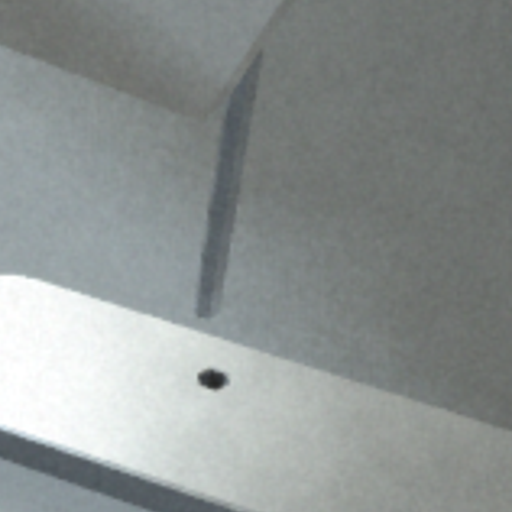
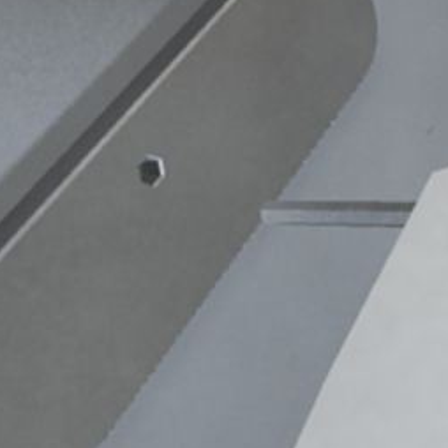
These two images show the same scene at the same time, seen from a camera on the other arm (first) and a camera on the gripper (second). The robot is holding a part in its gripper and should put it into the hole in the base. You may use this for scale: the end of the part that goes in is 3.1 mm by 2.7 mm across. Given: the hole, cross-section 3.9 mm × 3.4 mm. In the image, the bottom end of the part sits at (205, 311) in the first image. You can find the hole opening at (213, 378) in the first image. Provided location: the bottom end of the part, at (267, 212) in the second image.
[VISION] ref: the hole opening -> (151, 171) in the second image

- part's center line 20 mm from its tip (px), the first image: (229, 166)
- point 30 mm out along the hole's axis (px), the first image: (248, 177)
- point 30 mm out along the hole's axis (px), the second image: (329, 168)
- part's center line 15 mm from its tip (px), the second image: (361, 213)
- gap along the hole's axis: 16 mm
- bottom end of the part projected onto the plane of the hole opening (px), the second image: (178, 211)
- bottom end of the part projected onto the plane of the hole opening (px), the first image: (189, 412)
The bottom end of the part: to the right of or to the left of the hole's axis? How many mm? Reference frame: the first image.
2 mm left
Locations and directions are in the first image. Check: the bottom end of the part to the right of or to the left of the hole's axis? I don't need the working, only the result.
left
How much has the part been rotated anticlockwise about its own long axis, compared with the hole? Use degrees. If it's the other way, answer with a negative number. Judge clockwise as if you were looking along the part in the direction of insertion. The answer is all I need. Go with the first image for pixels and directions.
1
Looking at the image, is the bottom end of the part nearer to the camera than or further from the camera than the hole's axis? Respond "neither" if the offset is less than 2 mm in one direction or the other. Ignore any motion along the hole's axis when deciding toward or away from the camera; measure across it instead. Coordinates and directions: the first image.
nearer
